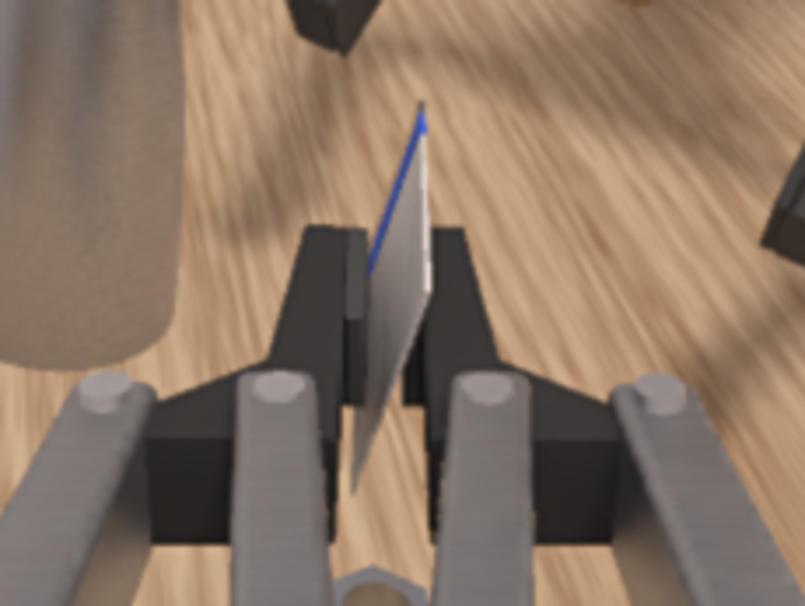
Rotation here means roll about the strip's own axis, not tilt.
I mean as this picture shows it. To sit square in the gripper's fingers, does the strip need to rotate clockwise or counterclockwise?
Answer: counterclockwise
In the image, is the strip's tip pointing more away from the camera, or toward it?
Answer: away
